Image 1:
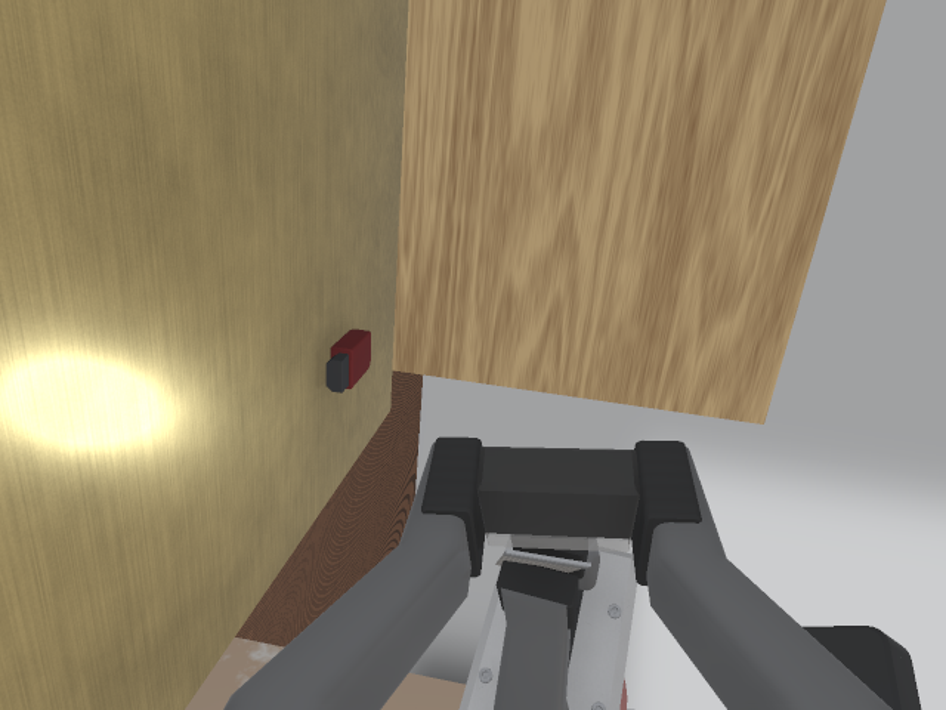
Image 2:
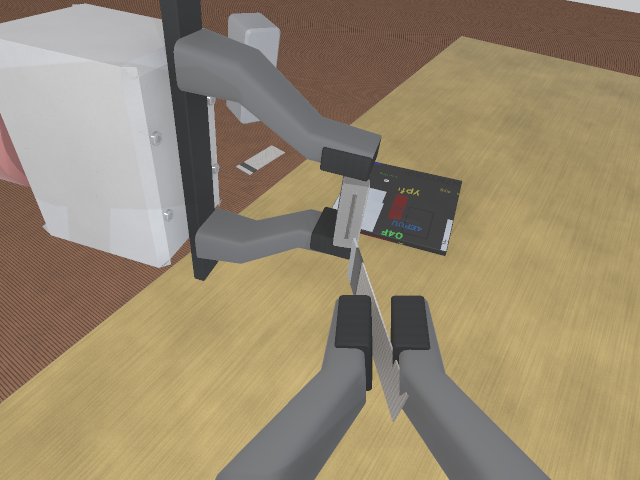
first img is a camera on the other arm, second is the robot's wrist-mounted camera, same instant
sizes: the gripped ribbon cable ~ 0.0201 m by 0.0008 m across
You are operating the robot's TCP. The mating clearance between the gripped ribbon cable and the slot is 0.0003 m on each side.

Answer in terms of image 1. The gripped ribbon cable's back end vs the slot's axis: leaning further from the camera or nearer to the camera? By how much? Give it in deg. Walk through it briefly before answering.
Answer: Tip at [548, 557]
20 mm back along its center line: [538, 563]
If it were straight, that would be at [549, 590]
The difference has a component of 24.7 px further from the camera
At about 3.76 px/mm, that's 24.7 / 3.76 = 6.6 mm
Its back end leans asin(6.6 / 20) = 19° that way, so its tip points nearer to the camera
Answer: Further, 19°
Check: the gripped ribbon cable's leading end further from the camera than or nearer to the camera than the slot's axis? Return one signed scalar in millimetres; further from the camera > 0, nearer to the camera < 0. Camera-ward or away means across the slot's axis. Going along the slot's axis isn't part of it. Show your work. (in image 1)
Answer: Image 1: tip at [548, 557], slot at [557, 527]
Image 2: tip at [351, 257], slot at [350, 218]
Let g be the gap along the axis, d the offset away from image 1's camera, and s the offset to the right in image 1
s ≈ -2.0 mm
In image 1 it looks 6.9 mm out along the axis: 0.44 g - 0.9 d - 0.02 s = 6.9
In image 2 it looks 13.0 mm out along the axis: 0.6 g + 0.09 d - 0.8 s = 13.0
Solving: g = 18.8 mm, d = 1.6 mm
Answer: 1.6
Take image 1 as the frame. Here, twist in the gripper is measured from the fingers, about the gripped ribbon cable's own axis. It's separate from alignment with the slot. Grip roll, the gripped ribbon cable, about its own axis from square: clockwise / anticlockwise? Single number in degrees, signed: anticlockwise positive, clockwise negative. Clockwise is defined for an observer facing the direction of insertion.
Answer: -10
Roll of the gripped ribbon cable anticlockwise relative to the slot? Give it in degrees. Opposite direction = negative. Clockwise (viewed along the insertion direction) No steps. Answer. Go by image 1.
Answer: 4
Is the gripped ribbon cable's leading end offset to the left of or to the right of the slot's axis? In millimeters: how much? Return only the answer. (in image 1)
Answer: Left, 2.0 mm
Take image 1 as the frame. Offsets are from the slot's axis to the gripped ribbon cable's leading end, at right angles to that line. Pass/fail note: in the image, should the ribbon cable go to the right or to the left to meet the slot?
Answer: To the right
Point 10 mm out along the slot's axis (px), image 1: [557, 548]
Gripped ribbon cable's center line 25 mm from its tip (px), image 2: [372, 322]
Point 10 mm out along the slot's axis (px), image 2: [348, 235]
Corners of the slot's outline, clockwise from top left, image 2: [352, 194], [356, 195], [347, 239], [344, 239]
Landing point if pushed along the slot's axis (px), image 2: [353, 223]
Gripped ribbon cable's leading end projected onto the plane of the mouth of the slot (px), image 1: [547, 520]
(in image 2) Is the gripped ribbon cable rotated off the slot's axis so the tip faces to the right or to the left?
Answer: Left
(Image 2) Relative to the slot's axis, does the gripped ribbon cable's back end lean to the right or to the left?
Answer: Right
